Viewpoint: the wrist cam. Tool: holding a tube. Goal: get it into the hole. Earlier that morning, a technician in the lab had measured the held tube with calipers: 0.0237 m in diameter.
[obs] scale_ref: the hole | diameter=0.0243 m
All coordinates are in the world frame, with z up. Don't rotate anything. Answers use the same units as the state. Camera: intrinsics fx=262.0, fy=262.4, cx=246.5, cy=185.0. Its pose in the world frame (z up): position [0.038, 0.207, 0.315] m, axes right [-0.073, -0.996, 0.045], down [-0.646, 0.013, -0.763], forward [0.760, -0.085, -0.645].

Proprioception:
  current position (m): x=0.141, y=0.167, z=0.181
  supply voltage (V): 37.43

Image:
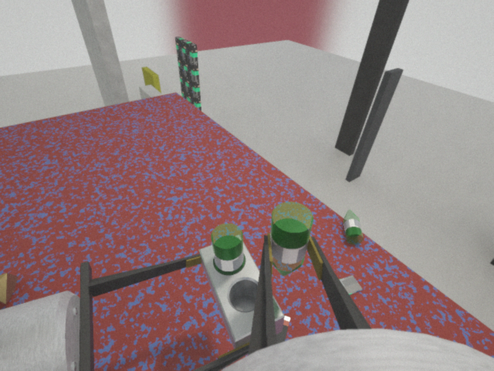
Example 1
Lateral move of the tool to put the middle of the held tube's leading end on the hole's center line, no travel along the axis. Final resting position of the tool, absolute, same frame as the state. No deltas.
x=0.136, y=0.196, z=0.179

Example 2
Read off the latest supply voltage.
37.43 V

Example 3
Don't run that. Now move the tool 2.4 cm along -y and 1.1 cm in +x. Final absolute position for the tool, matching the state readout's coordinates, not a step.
x=0.152, y=0.143, z=0.181
